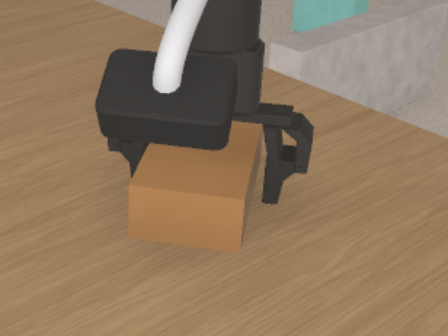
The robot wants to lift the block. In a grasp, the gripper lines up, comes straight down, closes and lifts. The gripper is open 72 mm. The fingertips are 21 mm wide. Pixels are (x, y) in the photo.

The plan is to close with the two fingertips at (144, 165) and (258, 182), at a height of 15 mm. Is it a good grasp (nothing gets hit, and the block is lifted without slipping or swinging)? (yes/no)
yes
